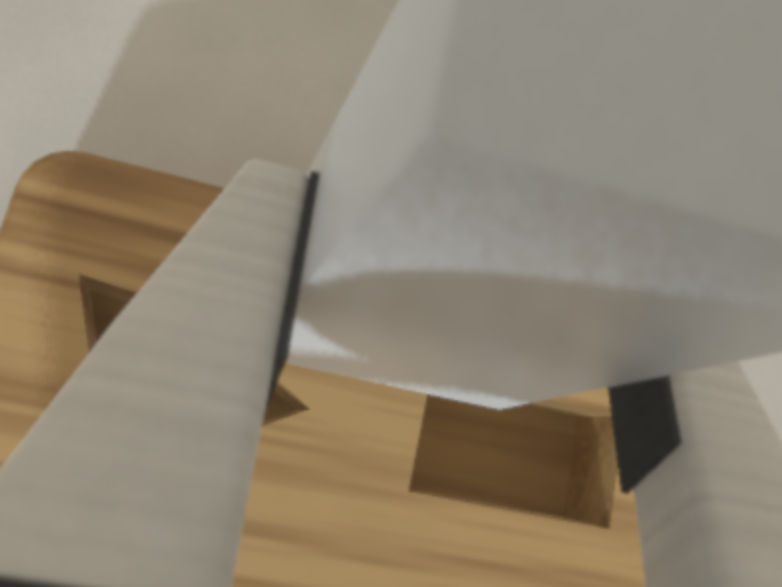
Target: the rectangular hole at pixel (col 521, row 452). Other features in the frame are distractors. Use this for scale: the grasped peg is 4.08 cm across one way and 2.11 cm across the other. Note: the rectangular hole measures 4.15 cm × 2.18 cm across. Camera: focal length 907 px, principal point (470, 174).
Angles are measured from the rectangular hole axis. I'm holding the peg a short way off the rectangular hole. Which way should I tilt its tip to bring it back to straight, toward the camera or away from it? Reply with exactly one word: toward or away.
away
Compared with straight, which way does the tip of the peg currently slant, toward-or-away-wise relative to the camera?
Toward the camera
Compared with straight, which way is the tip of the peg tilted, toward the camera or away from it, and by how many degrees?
Toward the camera, 2°
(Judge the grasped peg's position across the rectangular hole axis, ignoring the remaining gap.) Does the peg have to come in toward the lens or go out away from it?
out
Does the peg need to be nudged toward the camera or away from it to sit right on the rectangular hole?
Away from it
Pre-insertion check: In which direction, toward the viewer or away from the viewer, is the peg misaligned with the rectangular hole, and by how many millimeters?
Toward the viewer, 31 mm
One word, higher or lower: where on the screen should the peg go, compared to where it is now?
lower
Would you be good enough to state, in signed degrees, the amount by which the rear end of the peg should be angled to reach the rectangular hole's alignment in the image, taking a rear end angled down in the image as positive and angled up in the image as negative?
+3°
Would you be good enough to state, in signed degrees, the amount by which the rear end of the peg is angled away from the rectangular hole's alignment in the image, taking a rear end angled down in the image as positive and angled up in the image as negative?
-3°
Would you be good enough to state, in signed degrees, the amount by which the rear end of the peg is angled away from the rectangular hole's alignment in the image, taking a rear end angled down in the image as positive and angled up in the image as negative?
-3°
